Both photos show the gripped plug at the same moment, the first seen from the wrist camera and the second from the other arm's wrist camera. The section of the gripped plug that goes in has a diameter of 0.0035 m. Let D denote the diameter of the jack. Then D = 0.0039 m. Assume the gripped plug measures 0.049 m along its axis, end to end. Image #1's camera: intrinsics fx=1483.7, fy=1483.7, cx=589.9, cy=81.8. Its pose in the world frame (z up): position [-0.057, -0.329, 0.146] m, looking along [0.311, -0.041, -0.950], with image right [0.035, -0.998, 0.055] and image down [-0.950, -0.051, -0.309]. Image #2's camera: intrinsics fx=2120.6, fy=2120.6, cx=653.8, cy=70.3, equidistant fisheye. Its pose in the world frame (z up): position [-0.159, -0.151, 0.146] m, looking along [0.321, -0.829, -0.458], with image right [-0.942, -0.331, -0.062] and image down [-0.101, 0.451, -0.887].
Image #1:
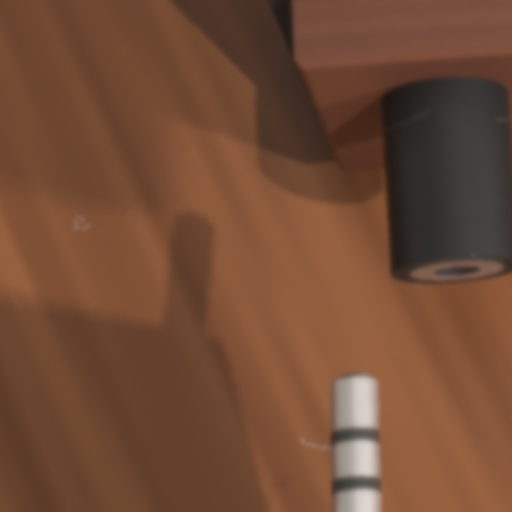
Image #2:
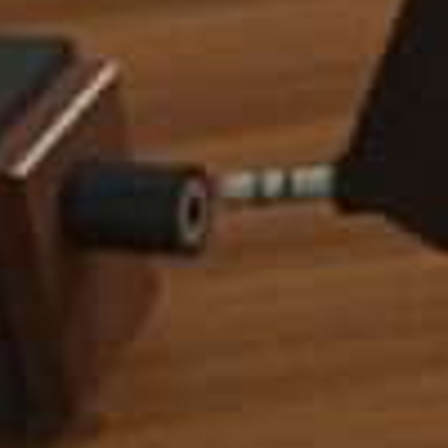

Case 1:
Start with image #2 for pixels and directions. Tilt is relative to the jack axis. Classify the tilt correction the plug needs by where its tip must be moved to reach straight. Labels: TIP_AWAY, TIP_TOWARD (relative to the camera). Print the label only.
TIP_TOWARD
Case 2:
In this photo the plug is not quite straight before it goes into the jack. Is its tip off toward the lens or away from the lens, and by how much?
Away from the lens, 5.5°
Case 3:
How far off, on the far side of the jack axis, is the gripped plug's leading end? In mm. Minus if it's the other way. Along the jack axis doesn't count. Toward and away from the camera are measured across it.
-11
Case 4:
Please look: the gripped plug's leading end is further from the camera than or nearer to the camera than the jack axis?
nearer
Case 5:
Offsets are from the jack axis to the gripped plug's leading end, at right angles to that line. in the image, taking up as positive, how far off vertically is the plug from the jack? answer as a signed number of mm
+2 mm
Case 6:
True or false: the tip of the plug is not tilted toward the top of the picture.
True
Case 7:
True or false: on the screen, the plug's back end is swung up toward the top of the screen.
True
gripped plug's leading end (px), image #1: (354, 376)
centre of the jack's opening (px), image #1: (457, 270)
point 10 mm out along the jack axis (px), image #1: (465, 393)
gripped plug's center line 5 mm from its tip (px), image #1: (355, 443)
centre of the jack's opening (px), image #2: (193, 211)
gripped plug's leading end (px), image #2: (227, 192)
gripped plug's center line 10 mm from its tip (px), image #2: (309, 186)
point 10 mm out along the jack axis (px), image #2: (273, 217)
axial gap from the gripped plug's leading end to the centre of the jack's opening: 9 mm
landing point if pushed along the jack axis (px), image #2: (153, 187)
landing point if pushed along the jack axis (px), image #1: (348, 259)
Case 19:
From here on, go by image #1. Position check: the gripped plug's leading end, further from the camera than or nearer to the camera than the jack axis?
nearer
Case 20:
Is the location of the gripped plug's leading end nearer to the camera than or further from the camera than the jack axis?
nearer
